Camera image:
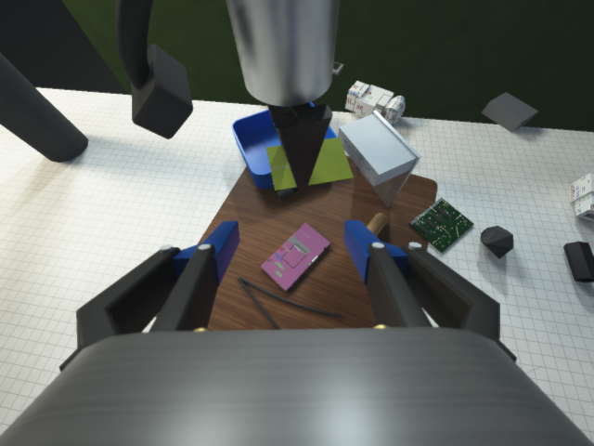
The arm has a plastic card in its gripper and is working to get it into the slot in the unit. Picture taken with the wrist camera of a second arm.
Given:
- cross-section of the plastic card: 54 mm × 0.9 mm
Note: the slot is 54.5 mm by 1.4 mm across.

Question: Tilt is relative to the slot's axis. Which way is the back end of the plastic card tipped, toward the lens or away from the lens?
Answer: Away from the lens

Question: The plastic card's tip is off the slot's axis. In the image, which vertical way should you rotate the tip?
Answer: Up

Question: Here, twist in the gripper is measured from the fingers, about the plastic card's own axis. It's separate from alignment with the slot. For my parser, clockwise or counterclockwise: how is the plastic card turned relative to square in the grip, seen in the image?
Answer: clockwise

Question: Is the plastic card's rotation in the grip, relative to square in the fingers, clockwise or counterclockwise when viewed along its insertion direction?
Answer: Clockwise

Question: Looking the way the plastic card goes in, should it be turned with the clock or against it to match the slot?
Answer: Against it

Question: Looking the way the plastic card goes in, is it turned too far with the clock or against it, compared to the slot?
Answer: With it

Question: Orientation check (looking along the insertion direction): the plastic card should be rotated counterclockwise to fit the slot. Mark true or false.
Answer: True
